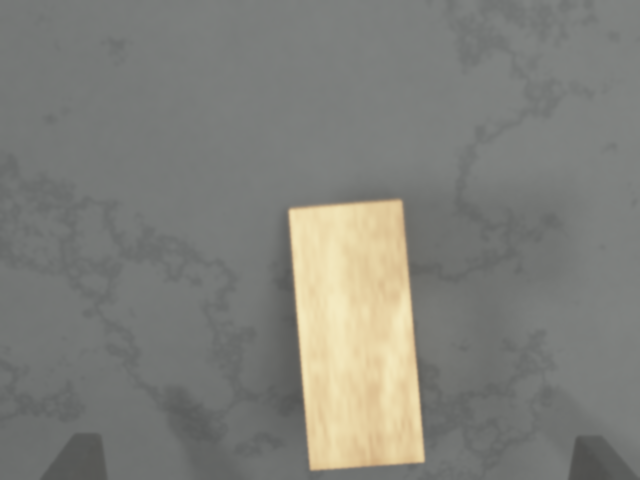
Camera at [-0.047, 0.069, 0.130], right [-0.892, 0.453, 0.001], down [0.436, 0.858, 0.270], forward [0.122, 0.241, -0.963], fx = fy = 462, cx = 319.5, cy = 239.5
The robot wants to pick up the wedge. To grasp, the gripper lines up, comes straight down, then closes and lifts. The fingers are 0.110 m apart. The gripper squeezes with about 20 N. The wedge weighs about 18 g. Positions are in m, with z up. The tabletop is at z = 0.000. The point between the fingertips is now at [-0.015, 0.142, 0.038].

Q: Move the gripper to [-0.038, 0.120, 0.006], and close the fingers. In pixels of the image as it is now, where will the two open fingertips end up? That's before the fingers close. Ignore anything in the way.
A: [181, 289] and [564, 291]

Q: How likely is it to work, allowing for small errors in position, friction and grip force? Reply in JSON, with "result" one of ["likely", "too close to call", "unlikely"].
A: {"result": "likely"}
